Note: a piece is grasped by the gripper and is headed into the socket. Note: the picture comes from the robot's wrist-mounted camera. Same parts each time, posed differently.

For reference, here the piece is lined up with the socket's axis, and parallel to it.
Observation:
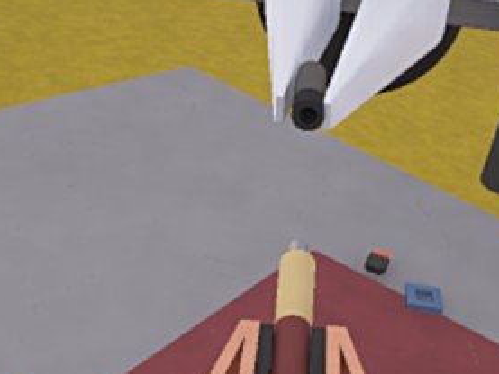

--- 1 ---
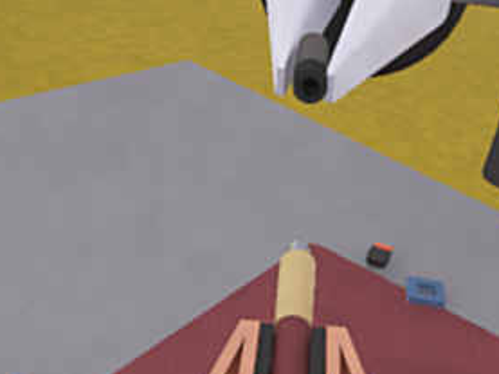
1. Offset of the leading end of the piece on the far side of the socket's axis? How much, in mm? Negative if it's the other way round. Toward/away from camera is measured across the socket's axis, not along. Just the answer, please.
8.5

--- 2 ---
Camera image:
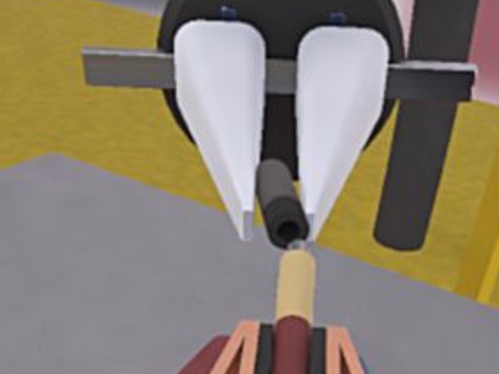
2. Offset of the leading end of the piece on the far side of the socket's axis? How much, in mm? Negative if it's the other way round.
0.3

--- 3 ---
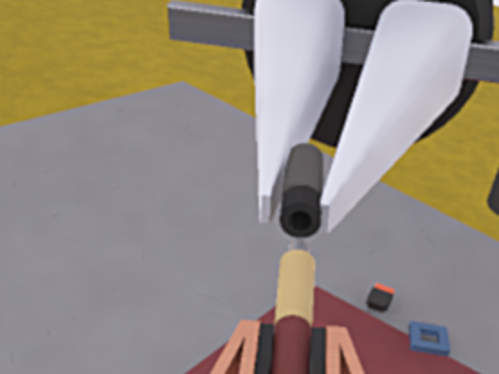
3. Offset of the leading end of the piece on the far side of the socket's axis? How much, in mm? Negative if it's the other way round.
-0.2

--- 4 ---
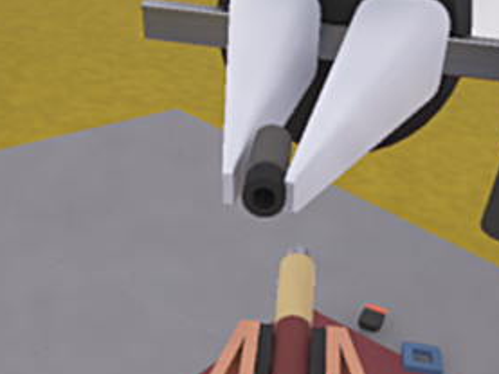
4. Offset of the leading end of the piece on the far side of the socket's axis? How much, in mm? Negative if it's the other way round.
7.6

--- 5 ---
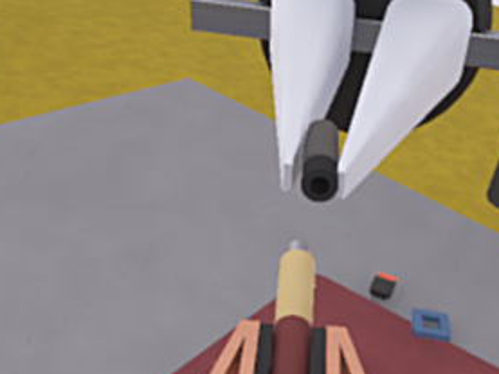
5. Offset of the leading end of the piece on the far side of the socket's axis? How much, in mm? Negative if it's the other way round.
-4.1

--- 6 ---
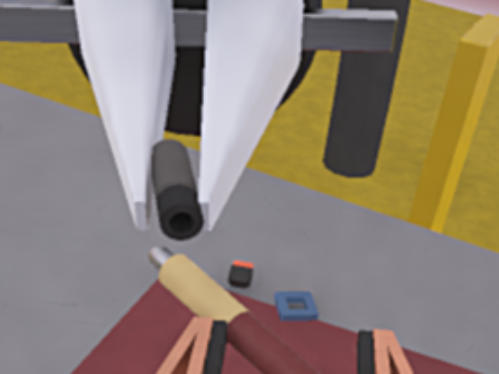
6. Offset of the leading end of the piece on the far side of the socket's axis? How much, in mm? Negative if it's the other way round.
-0.3

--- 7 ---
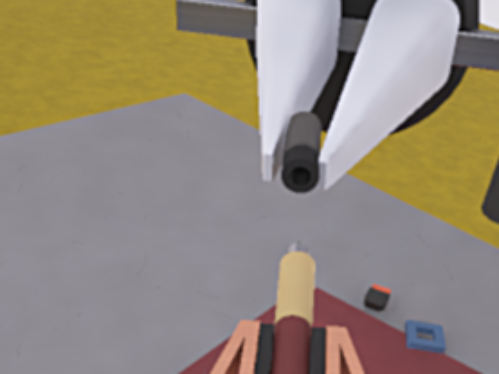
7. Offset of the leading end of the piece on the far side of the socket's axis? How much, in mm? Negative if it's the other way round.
0.8
